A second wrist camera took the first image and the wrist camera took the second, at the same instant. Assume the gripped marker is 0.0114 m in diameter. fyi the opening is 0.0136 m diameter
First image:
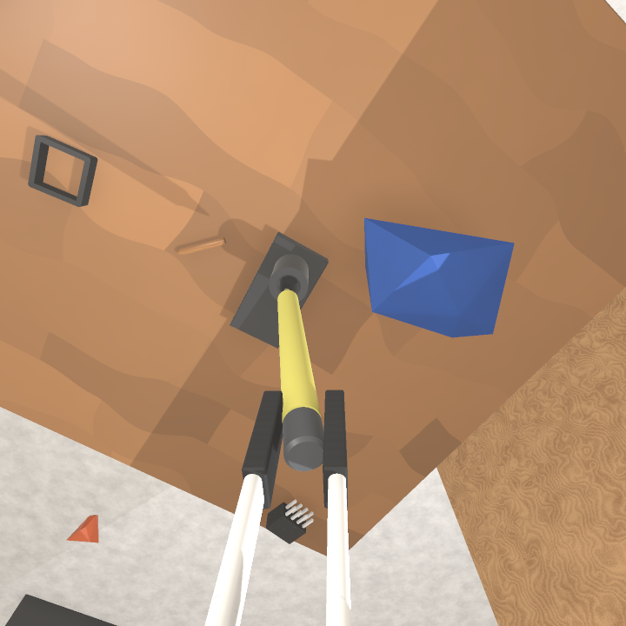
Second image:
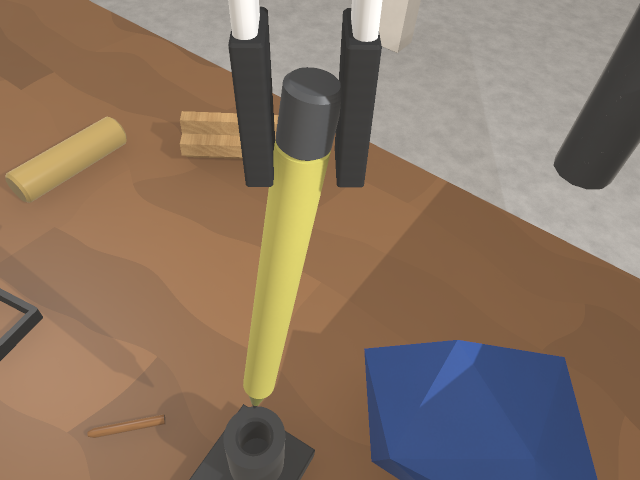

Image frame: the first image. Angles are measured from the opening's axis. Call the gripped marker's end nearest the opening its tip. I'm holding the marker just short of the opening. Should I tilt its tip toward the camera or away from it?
Toward the camera.

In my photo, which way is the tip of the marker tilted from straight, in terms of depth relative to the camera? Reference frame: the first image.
Away from the camera

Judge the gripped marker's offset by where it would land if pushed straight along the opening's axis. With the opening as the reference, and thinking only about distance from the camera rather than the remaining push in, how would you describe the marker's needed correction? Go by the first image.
Further from the camera

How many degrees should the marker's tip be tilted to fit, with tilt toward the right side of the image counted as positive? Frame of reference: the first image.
5°

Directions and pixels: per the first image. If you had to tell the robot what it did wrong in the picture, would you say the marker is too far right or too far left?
I'd say it's too far left.

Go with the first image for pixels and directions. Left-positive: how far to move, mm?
-1.0 mm

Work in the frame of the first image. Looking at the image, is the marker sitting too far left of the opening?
Yes
